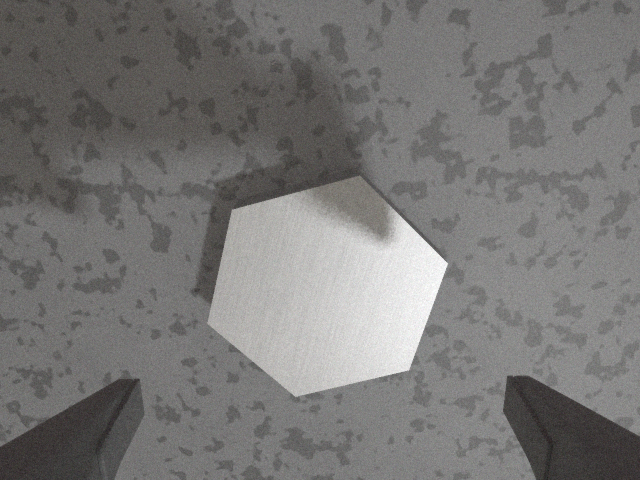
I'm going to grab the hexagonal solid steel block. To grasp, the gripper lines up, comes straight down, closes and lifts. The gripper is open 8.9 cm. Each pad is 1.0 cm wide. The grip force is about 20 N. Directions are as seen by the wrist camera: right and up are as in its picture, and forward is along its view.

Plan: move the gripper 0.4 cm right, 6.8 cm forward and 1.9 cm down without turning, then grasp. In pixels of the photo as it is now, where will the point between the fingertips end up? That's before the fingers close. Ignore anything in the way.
(333, 391)

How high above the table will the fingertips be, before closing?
0.7 cm

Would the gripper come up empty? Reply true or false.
true

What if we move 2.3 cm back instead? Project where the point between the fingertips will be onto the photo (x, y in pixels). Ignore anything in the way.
(324, 427)
